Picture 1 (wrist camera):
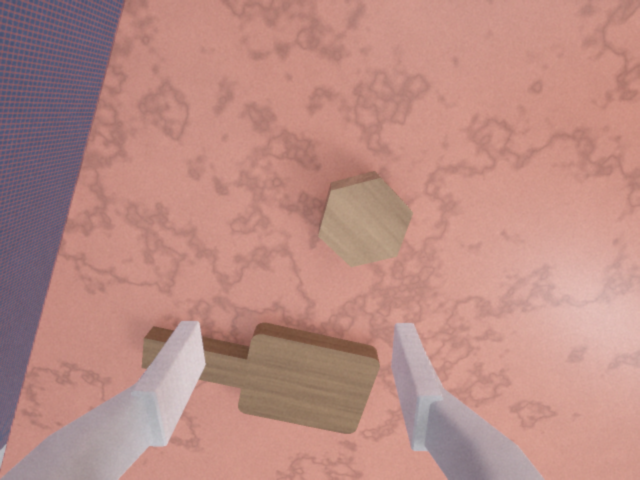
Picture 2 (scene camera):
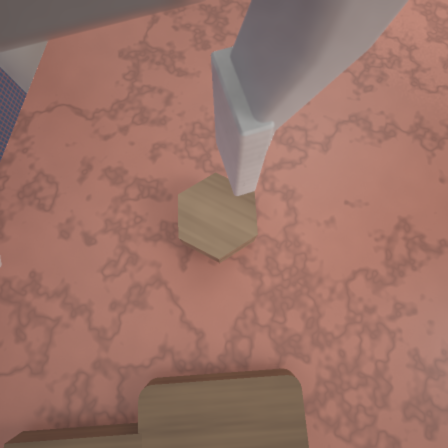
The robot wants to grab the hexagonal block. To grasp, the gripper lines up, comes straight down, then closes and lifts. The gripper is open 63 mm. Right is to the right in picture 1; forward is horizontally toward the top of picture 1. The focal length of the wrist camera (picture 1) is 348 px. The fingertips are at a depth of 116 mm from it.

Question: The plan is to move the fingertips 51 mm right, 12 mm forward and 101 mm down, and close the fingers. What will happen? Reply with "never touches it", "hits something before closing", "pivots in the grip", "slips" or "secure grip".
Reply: hits something before closing

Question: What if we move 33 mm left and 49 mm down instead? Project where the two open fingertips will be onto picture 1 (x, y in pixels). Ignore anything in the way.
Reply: (168, 276) and (303, 277)

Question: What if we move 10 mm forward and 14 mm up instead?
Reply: (182, 344) and (403, 347)

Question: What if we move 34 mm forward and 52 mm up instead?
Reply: (67, 368) and (466, 373)

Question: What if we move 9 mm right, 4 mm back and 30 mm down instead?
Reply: (249, 306) and (401, 307)
